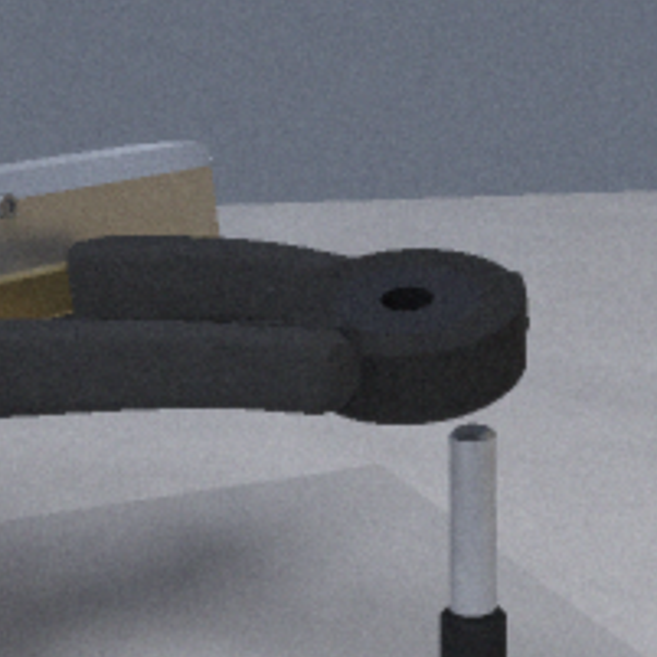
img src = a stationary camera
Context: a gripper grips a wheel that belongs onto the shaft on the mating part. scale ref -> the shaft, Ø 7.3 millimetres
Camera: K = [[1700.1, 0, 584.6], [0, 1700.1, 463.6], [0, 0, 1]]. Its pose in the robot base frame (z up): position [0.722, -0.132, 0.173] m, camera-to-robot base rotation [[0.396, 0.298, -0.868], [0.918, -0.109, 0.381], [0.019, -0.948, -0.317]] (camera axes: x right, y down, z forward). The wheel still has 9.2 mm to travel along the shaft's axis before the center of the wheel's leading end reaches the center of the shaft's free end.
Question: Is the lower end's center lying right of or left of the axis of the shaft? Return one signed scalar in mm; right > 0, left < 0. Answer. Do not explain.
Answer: -8.9

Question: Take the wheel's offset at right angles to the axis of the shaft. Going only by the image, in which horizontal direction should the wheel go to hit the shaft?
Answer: Rightward

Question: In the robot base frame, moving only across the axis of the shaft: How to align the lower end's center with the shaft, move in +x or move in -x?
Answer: +x

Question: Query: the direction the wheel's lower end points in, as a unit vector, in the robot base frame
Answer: [-0.21, 0.13, -0.97]

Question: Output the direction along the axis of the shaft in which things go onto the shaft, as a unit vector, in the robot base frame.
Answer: [0.00, 0.00, -1.00]

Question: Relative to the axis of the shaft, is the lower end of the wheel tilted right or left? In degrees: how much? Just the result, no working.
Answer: 3.1° right

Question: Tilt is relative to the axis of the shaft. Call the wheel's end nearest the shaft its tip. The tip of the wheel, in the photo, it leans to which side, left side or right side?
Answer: right

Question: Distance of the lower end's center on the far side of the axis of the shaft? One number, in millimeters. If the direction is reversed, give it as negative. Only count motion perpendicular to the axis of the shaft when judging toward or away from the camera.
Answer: 1.1

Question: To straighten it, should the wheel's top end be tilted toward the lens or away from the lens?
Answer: Away from the lens, 14.0 degrees.

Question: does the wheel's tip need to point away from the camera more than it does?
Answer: no

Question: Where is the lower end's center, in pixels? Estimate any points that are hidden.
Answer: [413, 369]

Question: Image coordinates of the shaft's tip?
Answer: [472, 429]

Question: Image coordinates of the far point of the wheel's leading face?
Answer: [412, 316]

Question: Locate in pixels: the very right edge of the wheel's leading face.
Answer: [526, 363]

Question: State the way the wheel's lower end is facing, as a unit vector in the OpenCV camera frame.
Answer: [0.02, 0.84, 0.54]

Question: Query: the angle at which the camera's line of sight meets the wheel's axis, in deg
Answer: 60.8

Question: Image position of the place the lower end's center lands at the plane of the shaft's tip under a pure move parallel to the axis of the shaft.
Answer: [413, 427]

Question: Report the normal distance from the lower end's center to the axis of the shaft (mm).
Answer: 9.0
